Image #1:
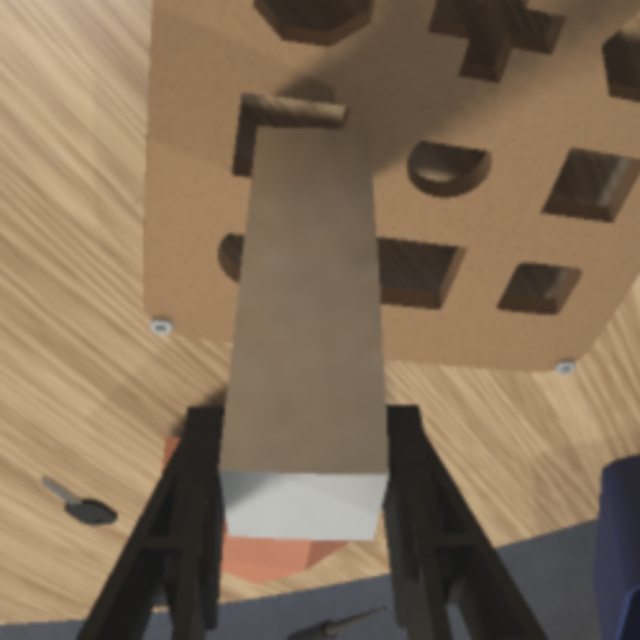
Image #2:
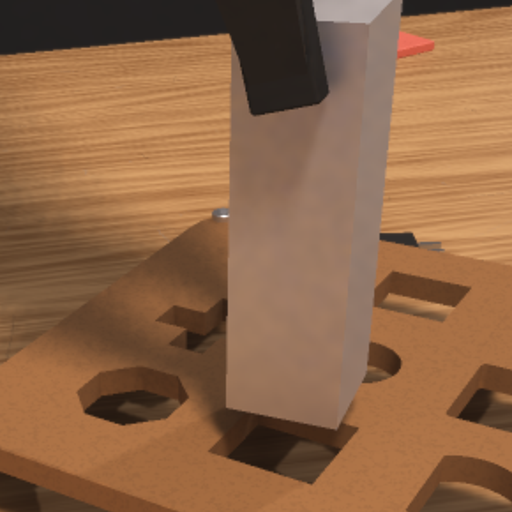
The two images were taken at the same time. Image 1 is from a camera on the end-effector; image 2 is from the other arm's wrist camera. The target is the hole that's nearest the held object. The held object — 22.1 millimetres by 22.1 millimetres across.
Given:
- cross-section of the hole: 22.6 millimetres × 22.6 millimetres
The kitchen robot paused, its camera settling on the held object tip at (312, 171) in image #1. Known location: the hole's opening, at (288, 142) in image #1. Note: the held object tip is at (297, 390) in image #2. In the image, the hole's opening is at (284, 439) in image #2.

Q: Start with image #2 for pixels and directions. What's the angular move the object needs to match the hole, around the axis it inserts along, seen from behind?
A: 8 degrees clockwise

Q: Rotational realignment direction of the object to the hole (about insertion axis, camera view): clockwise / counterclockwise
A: clockwise
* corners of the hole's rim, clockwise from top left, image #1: (241, 92), (349, 107), (330, 188), (230, 175)
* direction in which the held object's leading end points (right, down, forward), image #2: [0.07, 0.82, 0.57]
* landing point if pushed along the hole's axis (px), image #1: (312, 145)
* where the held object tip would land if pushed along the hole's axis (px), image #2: (295, 427)
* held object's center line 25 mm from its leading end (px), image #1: (310, 258)
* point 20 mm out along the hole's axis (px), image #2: (288, 353)

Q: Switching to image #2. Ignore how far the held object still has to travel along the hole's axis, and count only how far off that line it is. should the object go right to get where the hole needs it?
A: no

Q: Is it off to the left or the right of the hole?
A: right
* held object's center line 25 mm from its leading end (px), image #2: (303, 277)

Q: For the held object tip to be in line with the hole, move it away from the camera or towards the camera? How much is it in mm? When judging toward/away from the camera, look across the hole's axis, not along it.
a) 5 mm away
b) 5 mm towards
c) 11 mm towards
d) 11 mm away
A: b

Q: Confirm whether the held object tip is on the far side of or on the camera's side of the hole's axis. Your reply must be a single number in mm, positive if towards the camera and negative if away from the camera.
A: -5
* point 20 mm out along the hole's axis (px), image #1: (285, 204)
